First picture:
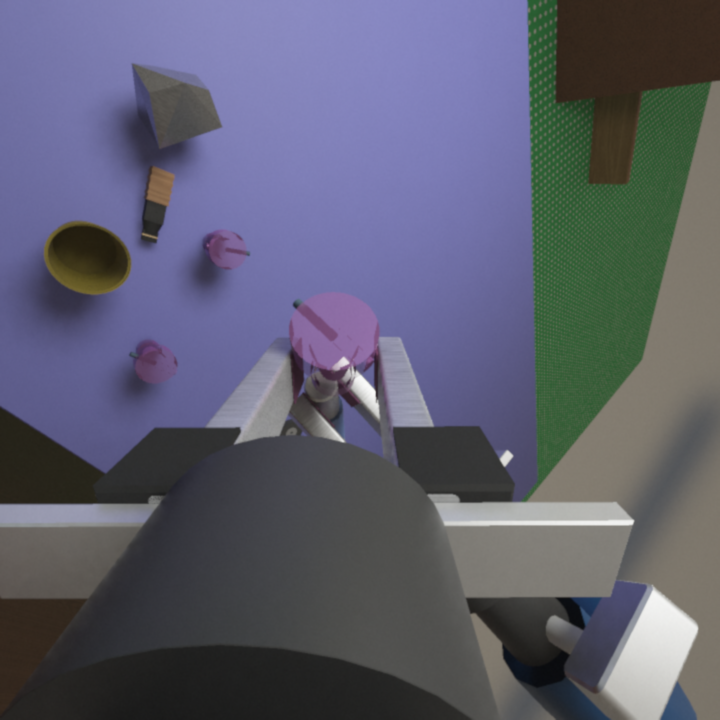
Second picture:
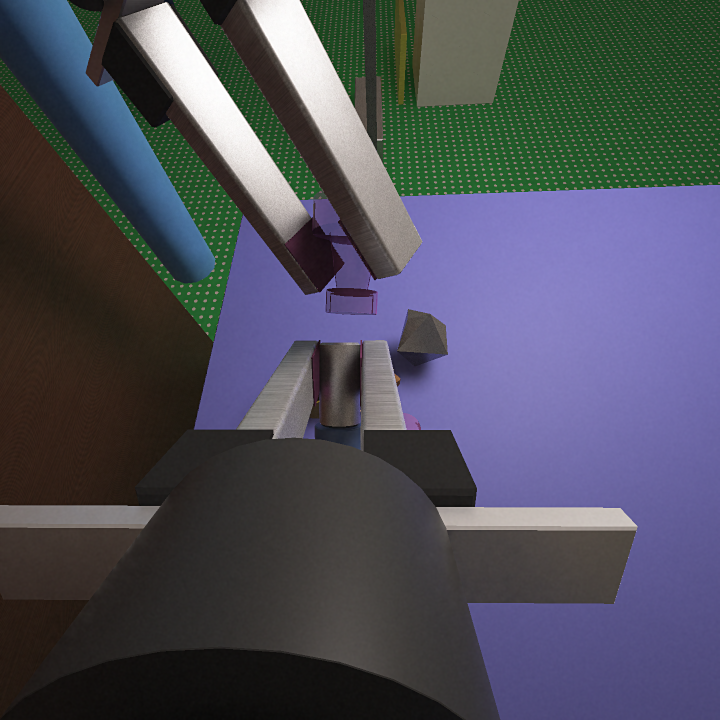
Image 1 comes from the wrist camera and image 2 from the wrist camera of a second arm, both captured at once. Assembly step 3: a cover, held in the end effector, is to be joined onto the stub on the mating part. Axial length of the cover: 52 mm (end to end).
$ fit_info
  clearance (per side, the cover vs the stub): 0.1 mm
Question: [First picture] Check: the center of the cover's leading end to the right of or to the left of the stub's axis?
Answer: Right

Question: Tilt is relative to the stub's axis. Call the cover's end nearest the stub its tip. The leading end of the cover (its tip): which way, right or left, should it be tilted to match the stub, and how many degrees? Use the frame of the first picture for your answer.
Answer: Right, 3°

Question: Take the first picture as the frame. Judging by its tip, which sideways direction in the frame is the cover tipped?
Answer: Left
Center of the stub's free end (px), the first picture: [320, 385]
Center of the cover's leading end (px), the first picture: [333, 376]
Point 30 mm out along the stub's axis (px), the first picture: [316, 364]
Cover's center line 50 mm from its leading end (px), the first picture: [334, 331]
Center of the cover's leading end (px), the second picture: [351, 313]
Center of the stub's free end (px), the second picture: [339, 342]
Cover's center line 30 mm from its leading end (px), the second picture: [353, 250]
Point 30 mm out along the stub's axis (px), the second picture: [339, 282]
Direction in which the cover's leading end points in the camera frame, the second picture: [-0.05, 1.00, 0.08]
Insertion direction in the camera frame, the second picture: [0.00, 1.00, 0.04]
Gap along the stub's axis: 14 mm
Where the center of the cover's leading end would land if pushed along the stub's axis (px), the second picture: [351, 342]
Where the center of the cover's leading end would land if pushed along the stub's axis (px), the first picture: [334, 385]

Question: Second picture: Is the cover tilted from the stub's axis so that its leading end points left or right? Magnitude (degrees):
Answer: Left, 3°

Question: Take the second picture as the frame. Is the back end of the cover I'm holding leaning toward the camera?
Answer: Yes.

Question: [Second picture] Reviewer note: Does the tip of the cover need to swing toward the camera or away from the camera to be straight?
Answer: The tip needs to swing 2° toward the camera.
